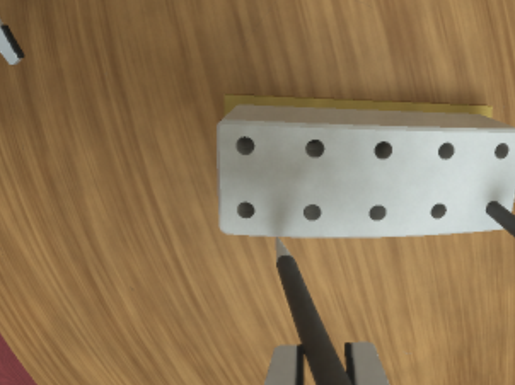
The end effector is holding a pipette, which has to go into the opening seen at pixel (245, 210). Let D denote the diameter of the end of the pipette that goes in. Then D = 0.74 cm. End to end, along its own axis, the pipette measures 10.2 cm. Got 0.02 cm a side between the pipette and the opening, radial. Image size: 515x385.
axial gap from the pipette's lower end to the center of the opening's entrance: 0 mm
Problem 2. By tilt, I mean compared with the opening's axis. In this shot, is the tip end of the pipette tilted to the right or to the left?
It's tilted to the left.
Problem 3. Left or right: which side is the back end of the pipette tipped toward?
Right
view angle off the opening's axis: 25.1°
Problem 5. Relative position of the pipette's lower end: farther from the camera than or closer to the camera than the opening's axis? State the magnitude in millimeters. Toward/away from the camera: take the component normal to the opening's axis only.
farther, 11 mm
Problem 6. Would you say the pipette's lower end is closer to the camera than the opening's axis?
no
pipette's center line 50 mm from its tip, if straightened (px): [272, 307]
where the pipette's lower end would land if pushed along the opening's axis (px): [277, 238]
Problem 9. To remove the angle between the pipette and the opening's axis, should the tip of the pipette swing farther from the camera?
no
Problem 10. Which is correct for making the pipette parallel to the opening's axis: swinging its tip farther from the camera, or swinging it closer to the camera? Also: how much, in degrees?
closer, 7.1°
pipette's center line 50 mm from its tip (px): [297, 295]
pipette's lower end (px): [277, 238]
